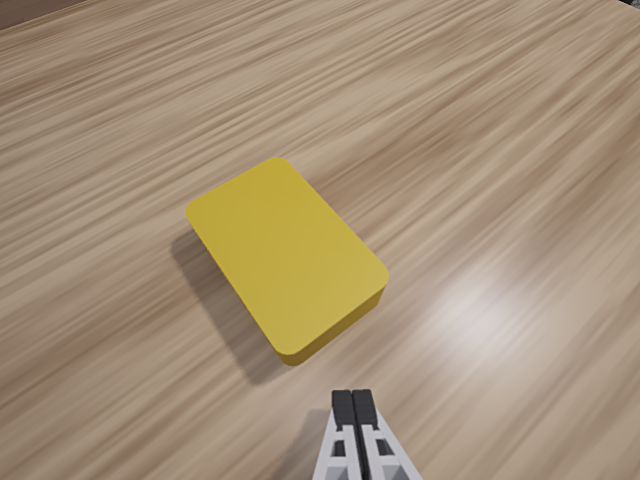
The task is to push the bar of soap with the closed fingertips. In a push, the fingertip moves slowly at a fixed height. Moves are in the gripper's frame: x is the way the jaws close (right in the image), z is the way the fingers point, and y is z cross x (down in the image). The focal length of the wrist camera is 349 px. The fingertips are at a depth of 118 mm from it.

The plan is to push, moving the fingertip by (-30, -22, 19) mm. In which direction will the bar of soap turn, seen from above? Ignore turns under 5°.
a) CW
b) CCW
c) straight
a
